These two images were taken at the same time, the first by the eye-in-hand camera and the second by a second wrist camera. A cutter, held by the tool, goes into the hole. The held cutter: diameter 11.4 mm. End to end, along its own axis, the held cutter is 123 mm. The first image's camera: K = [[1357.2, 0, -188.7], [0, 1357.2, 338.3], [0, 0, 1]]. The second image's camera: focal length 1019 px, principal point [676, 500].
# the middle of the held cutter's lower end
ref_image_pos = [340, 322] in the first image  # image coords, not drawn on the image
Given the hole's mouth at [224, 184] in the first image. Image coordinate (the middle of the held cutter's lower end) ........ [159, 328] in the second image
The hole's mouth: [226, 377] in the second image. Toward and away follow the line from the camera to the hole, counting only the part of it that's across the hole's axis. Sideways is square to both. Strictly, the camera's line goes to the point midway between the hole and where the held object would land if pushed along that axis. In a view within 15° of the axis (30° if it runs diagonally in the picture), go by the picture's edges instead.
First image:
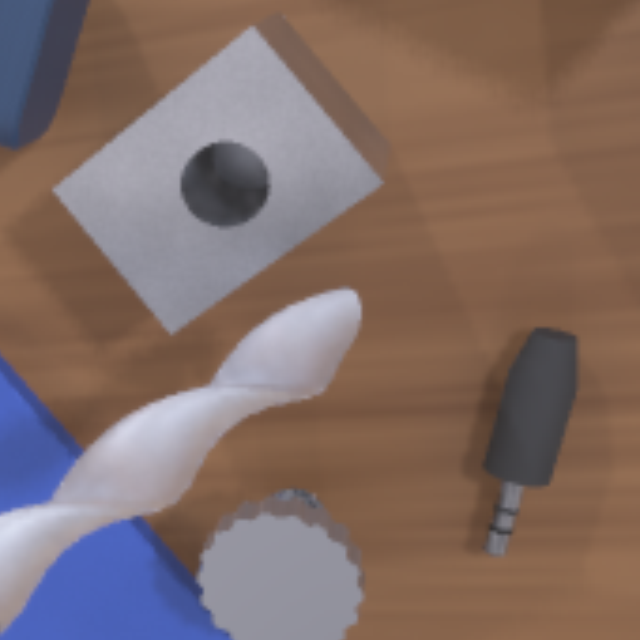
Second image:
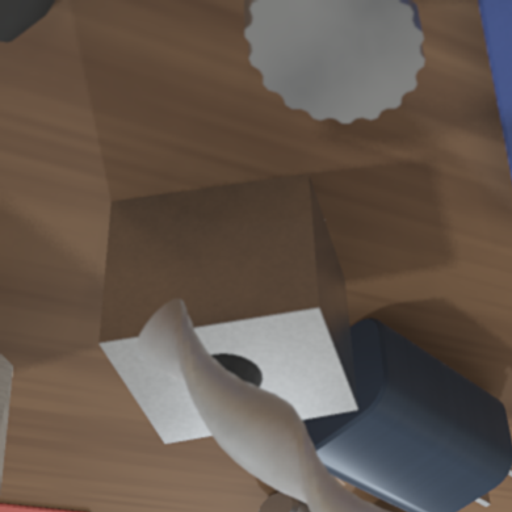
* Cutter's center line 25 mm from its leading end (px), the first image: [218, 410]
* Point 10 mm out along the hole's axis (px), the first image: [214, 197]
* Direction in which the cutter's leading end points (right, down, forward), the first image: [0.77, -0.43, 0.47]
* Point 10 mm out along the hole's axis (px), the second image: [226, 420]
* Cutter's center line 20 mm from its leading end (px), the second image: [239, 408]
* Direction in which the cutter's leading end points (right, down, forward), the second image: [-0.72, -0.64, 0.26]
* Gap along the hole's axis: 9.8 mm
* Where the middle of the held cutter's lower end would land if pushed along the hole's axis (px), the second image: [161, 283]
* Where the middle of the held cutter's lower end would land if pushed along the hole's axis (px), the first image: [344, 304]
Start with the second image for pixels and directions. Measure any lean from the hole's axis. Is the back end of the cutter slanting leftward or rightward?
It slants rightward.
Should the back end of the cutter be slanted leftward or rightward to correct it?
It should be slanted leftward.
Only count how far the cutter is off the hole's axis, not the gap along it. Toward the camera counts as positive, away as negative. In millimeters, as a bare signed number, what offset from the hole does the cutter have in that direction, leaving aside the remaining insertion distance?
20.6
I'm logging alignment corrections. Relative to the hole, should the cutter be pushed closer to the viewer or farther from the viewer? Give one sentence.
It should be pushed farther from the viewer.
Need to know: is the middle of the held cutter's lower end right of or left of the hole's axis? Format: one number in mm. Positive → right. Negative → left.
-10.0
